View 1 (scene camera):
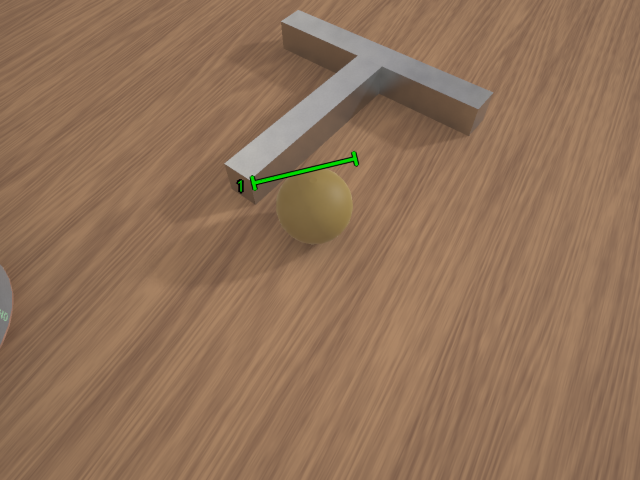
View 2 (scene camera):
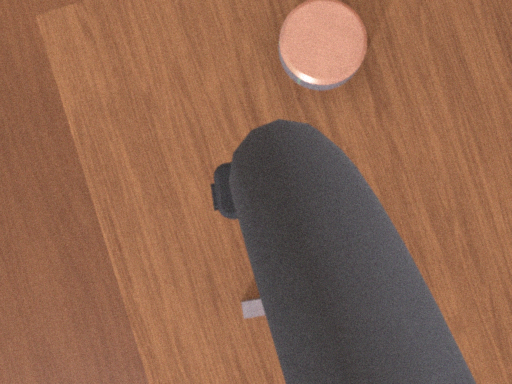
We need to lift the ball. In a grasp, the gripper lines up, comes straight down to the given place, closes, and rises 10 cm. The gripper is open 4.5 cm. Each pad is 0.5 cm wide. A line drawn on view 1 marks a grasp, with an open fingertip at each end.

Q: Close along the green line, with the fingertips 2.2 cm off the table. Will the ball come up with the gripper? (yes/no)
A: no

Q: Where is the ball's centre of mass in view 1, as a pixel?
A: (314, 205)
